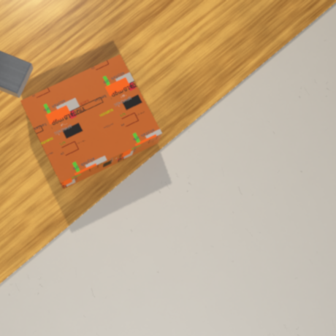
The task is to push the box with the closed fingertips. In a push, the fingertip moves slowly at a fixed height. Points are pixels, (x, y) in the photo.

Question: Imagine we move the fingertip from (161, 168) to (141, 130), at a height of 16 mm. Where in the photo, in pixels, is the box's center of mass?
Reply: (91, 122)

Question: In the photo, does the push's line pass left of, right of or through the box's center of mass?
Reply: Right of it

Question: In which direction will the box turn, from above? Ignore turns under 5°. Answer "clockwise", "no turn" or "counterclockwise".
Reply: counterclockwise
